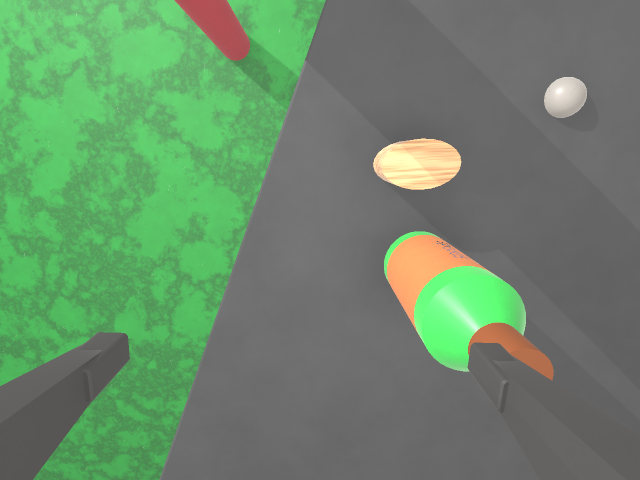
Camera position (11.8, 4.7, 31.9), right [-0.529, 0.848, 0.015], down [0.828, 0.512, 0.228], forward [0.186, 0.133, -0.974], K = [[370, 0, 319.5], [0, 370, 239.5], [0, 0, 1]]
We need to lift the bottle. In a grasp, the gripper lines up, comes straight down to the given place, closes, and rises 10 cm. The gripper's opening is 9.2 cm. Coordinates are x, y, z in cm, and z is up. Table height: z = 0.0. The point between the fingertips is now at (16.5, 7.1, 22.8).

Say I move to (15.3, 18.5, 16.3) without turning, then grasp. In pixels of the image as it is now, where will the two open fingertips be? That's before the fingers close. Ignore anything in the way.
(427, 371) and (617, 376)

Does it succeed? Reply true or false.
true

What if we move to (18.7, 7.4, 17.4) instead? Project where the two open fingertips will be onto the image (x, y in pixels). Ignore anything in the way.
(173, 325) and (390, 332)

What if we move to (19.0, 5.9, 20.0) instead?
(104, 345) and (366, 352)

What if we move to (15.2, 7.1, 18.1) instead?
(202, 260) and (439, 268)

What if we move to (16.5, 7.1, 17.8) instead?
(189, 283) and (419, 291)

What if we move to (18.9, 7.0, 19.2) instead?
(145, 347) and (389, 354)

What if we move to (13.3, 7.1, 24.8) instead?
(148, 276) and (601, 290)

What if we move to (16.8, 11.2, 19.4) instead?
(270, 360) and (514, 366)

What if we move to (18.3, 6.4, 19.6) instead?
(132, 331) and (387, 339)
